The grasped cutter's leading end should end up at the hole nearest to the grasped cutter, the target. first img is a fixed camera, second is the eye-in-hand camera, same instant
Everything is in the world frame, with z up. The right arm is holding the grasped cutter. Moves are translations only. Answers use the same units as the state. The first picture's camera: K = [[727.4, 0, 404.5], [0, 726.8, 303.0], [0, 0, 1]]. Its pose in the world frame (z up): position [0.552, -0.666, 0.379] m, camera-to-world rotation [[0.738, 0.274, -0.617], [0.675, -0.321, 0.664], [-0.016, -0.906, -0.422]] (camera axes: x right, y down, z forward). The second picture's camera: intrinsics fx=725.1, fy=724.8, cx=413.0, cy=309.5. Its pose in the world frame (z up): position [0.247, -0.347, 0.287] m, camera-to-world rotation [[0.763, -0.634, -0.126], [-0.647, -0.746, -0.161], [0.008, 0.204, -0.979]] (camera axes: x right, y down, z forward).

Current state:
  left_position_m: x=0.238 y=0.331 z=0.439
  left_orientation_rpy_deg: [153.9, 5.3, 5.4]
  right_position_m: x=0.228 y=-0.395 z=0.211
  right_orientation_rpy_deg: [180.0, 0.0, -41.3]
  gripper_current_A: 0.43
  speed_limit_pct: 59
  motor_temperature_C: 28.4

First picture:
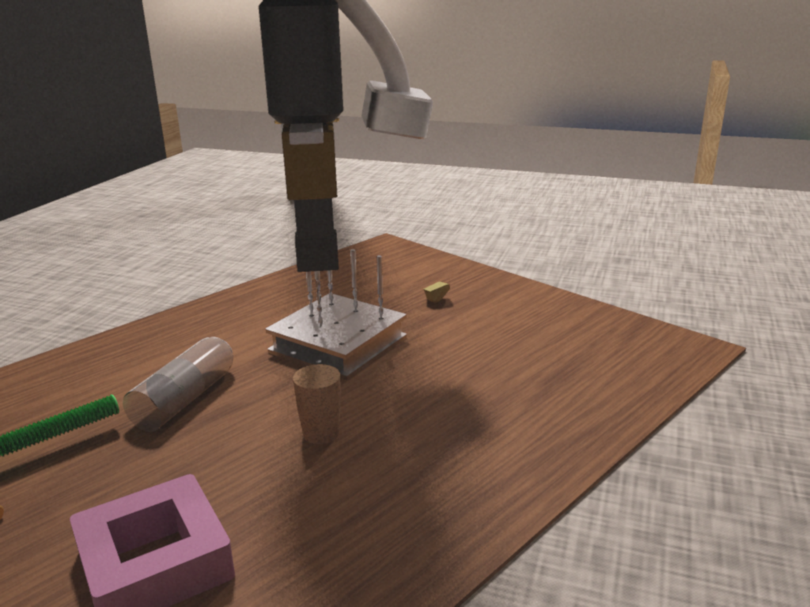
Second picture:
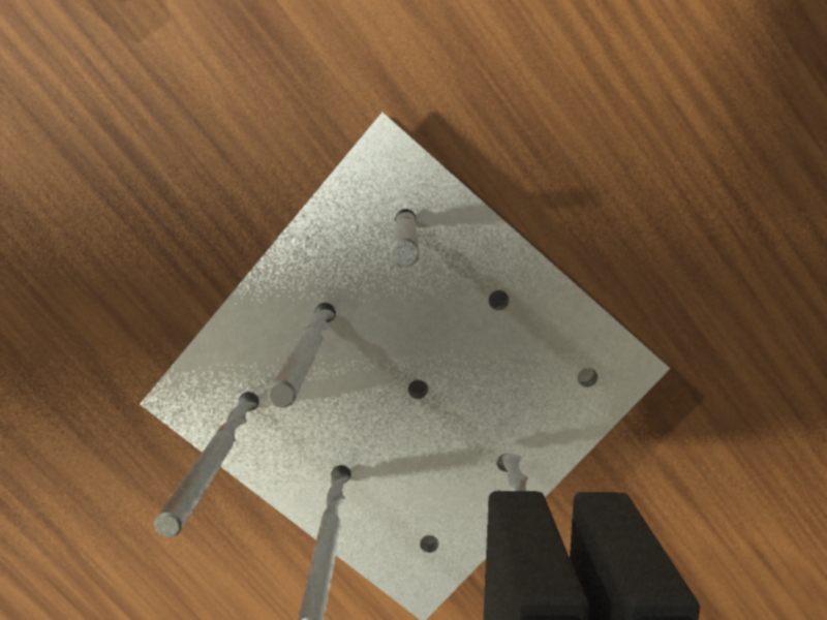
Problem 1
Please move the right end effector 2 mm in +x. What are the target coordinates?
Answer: x=0.230 y=-0.395 z=0.211
